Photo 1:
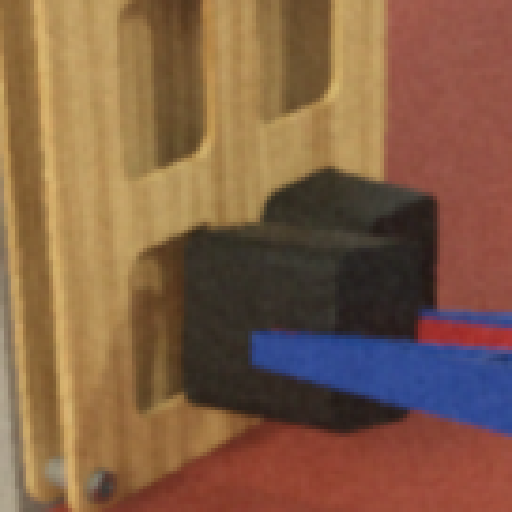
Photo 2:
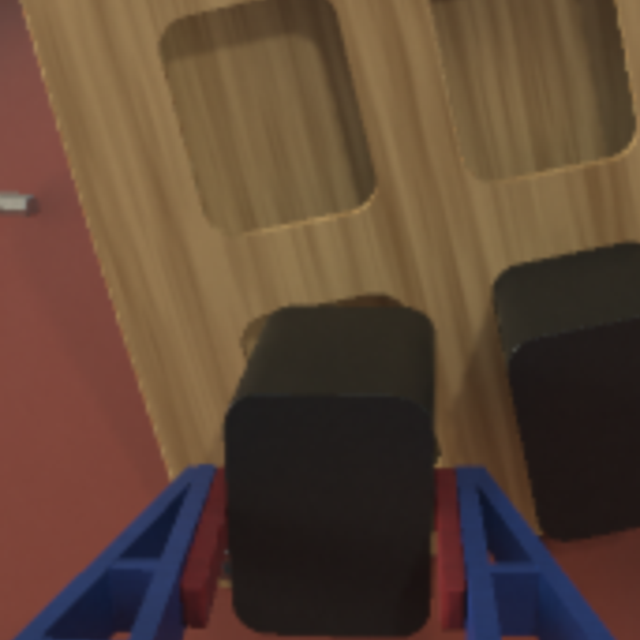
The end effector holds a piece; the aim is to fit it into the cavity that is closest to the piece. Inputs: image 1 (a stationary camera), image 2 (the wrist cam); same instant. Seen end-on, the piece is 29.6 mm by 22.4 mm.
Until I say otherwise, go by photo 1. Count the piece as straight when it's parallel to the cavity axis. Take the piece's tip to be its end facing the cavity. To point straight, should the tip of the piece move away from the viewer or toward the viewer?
toward
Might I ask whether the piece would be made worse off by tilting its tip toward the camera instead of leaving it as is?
No
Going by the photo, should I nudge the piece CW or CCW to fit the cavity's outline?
Nudge it 12° CCW.
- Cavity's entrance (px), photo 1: (176, 320)
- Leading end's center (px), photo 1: (227, 313)
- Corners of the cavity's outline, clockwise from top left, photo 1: (127, 257), (217, 216), (222, 378), (135, 424)
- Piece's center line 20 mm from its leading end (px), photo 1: (319, 328)
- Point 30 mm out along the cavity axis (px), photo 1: (314, 364)
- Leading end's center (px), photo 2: (349, 414)
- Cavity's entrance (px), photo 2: (343, 402)
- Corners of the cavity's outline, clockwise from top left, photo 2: (234, 320), (401, 287), (447, 478), (289, 506)
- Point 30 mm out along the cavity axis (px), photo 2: (334, 520)
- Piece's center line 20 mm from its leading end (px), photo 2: (337, 477)
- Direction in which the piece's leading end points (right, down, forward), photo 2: [0.04, -0.25, 0.97]
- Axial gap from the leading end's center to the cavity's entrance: 10 mm
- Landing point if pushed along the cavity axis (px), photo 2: (351, 379)
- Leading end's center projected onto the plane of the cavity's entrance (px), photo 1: (183, 299)
